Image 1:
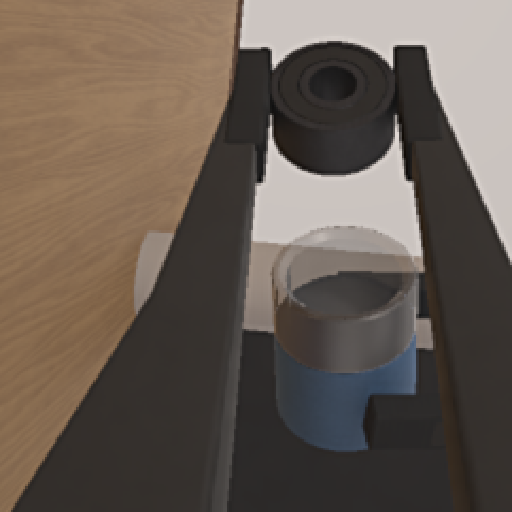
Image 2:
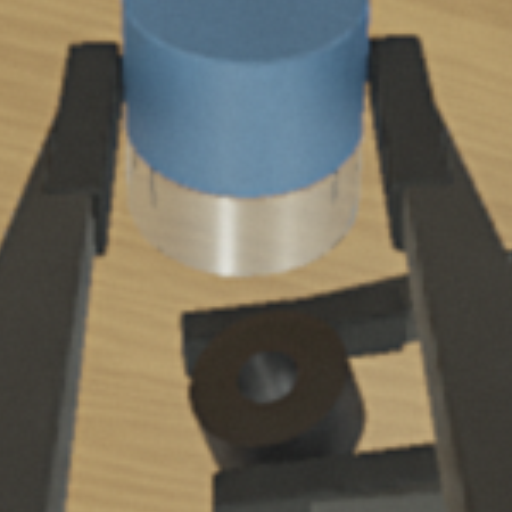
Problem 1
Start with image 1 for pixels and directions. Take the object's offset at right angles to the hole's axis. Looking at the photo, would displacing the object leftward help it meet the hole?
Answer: No

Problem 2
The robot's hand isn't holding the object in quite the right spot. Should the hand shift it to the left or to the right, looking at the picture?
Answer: It should shift it to the right.

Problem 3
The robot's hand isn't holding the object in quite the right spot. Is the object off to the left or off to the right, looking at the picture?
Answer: It's off to the left.

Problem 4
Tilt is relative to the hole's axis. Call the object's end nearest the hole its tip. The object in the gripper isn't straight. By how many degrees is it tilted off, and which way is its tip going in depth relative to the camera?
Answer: 16°, tip away from the camera

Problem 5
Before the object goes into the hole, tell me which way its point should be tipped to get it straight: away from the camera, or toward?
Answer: Toward

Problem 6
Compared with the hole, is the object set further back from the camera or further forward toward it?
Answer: Further forward

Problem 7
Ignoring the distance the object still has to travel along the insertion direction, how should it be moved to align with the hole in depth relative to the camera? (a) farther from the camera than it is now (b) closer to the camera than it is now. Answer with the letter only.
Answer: a

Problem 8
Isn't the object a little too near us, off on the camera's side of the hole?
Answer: Yes
